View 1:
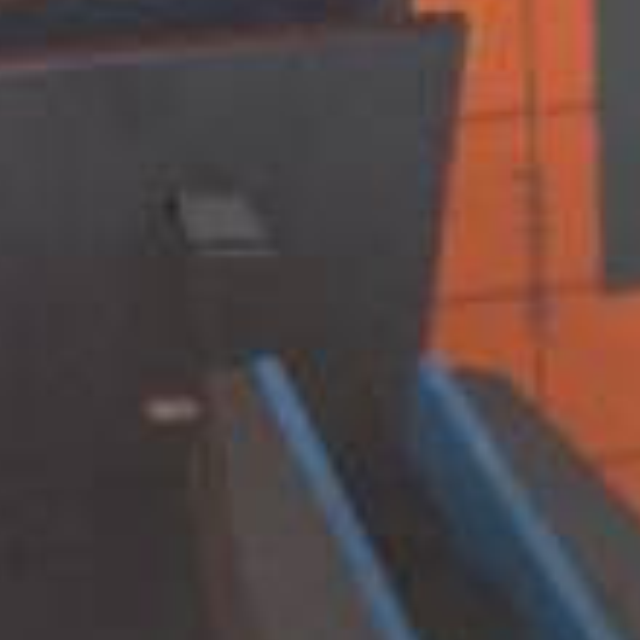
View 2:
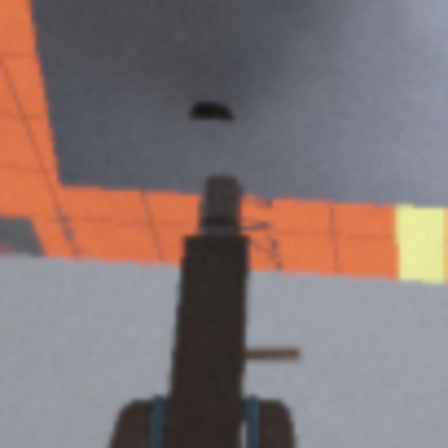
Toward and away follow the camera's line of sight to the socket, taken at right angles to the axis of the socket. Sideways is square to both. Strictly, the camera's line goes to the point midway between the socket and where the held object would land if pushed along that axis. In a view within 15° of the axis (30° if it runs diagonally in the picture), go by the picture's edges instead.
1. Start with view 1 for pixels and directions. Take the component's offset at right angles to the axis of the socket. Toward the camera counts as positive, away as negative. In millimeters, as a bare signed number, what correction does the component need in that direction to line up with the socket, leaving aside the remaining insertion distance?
-5
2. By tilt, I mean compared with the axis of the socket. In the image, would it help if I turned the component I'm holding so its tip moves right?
No
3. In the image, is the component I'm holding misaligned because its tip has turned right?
Yes
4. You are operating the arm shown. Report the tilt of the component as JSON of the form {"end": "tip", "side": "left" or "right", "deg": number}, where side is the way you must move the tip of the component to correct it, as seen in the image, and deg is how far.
{"end": "tip", "side": "left", "deg": 3.5}
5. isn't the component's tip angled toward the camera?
no
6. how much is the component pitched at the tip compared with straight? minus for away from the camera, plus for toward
-6.9°
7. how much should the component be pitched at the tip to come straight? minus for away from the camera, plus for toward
+6.9°
